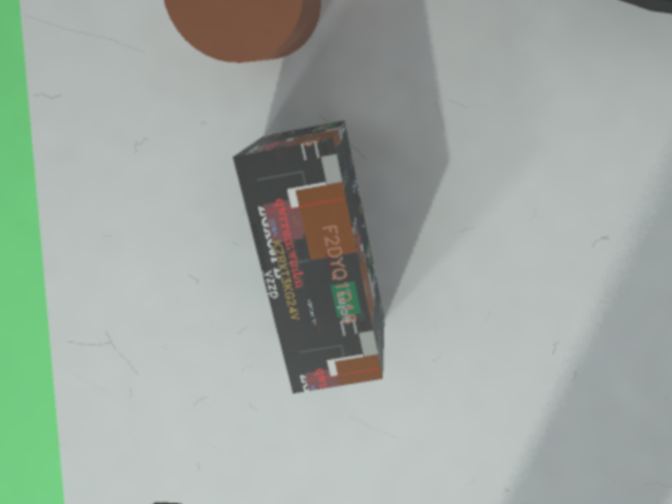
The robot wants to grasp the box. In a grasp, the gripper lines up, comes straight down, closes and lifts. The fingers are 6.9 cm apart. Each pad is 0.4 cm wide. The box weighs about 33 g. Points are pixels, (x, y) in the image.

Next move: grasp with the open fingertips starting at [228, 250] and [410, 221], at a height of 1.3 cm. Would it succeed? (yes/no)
yes
